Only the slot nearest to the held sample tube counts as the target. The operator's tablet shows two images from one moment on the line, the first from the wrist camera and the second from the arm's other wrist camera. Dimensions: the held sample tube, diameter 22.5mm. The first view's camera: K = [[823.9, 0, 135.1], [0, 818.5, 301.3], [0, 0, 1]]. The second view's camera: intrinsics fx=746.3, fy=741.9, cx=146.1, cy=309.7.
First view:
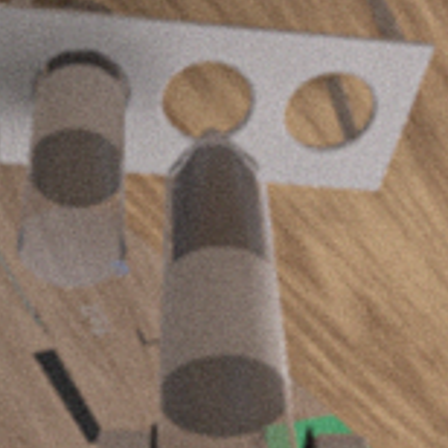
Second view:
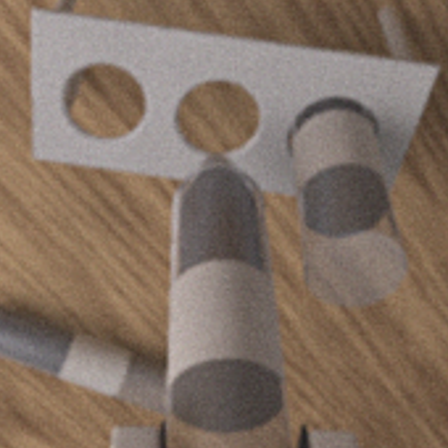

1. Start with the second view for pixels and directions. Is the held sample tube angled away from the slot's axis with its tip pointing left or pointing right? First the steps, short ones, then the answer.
Tip at (216, 160)
50 mm back along its center line: (221, 286)
If it were straight, that would be at (209, 281)
The difference has a component of 12.5 px right
At about 4.59 px/mm, that's 12.5 / 4.59 = 2.7 mm
Its tail end leans asin(2.7 / 50) = 3° that way, so its tip points left
Final answer: left
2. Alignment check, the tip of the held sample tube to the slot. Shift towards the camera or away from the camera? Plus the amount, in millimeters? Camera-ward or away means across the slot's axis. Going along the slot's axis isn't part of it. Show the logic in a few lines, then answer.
The second view: tip at (216, 160), slot at (218, 120)
The first view: tip at (212, 137), slot at (206, 103)
Let g be the gap along the axis, d the offset away from the second view's camera, and s the offset to the right in the second view
s ≈ -0.1 mm
In the second view it looks 10.5 mm out along the axis: 0.47 g + 0.88 d = 10.5
In the first view it looks 8.1 mm out along the axis: 0.54 g - 0.83 d - 0.13 s = 8.1
Solving: g = 18.3 mm, d = 2.2 mm
Final answer: towards, 2.2 mm
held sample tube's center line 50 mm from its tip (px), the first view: (218, 275)
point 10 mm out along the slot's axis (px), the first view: (209, 125)
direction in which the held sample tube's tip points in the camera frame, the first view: [0.04, -0.70, 0.71]
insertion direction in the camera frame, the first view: [-0.01, -0.72, 0.70]
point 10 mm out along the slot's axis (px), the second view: (217, 138)
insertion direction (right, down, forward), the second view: [0.10, -0.68, 0.73]
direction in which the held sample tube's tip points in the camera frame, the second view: [0.04, -0.70, 0.71]
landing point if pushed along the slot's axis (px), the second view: (218, 127)
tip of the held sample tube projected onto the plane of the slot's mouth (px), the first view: (207, 96)
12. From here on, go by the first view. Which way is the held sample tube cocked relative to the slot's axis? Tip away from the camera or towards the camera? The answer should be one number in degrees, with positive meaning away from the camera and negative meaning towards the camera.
2
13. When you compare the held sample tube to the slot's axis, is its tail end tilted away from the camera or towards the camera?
towards
